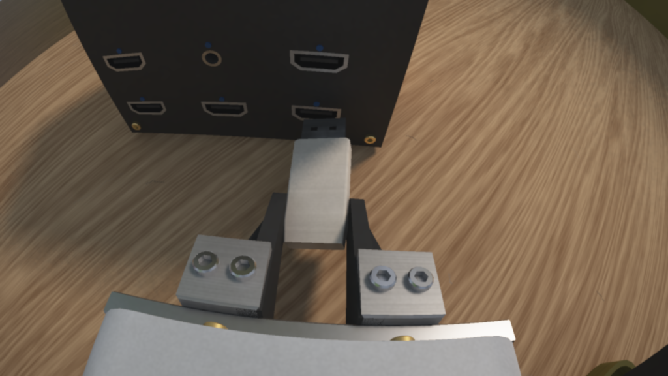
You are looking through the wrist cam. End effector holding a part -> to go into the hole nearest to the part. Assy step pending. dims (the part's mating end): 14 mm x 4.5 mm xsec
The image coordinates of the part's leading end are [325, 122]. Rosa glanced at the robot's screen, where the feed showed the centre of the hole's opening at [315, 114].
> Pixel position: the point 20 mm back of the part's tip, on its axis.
[320, 174]
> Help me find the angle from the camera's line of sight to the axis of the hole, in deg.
48 degrees
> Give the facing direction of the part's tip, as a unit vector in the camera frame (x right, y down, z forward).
[0.06, -0.90, 0.43]
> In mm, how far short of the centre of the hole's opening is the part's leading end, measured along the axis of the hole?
5 mm
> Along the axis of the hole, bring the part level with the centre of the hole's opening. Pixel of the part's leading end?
[326, 110]
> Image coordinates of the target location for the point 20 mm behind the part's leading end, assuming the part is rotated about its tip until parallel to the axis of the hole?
[321, 173]
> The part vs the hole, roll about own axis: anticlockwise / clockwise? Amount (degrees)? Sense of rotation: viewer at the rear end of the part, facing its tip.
anticlockwise, 12 degrees
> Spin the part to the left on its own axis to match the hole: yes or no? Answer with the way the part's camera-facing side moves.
no
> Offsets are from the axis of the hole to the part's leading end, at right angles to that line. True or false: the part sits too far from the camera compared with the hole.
False
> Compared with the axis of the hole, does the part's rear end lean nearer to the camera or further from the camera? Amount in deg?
further, 3 degrees
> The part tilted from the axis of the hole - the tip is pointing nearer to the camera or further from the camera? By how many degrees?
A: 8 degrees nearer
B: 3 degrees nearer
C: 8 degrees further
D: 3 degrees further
B
